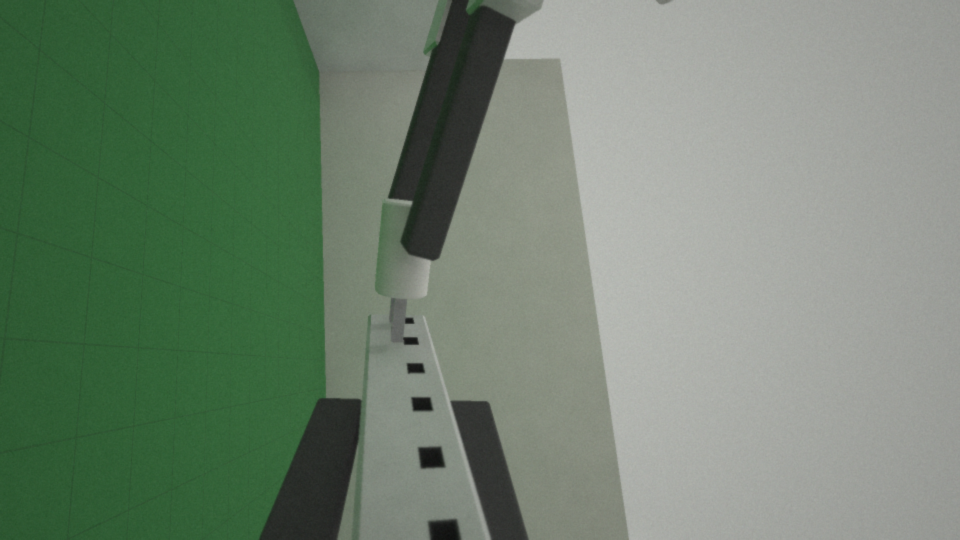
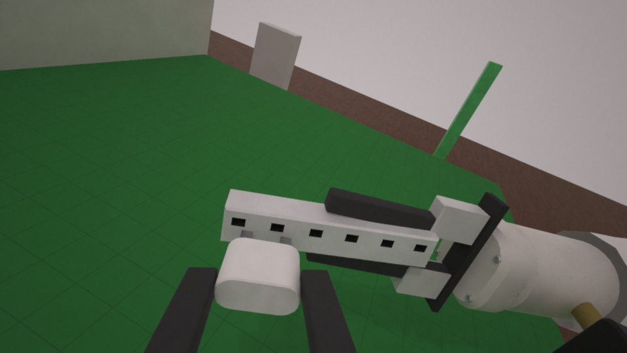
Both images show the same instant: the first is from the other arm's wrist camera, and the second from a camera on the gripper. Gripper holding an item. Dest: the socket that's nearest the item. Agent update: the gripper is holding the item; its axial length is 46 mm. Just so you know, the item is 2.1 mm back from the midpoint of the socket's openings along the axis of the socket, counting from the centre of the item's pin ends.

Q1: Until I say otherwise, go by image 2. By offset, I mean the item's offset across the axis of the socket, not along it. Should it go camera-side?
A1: Yes.
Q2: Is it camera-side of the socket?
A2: No.
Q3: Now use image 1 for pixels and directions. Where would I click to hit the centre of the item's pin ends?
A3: (395, 329)
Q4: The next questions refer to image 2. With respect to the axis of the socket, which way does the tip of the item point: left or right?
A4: Right
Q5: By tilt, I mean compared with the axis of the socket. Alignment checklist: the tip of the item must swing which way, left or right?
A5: left
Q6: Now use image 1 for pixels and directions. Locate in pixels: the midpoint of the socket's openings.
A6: (408, 330)
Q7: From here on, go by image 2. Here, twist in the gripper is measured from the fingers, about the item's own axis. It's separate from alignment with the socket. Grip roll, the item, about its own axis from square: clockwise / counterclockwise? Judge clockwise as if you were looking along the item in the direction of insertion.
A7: Clockwise
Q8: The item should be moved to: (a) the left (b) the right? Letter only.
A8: a
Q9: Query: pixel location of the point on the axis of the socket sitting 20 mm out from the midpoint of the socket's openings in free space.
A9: (255, 248)
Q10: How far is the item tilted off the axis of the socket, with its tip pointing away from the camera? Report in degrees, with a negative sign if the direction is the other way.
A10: 3
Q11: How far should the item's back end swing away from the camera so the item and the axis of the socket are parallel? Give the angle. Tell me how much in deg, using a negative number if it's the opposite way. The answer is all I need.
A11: 3
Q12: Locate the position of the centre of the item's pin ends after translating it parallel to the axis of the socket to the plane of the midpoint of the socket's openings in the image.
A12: (266, 234)
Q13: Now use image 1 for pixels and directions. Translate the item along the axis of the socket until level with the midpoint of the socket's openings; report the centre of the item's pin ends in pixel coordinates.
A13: (395, 335)
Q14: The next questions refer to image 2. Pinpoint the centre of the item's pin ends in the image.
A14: (266, 236)
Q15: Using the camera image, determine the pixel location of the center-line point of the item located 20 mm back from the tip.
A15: (263, 258)
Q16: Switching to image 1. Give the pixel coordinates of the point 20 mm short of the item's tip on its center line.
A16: (400, 276)
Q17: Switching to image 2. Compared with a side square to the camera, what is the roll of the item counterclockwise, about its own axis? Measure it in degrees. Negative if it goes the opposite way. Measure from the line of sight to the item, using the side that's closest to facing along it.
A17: -3
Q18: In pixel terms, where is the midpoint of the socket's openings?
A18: (258, 225)
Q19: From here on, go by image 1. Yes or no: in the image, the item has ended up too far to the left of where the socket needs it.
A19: Yes
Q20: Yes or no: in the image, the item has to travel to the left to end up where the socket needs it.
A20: No
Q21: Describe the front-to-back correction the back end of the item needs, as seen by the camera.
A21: Leaning toward the camera
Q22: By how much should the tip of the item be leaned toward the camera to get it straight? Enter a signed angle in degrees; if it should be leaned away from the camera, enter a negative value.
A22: -3°
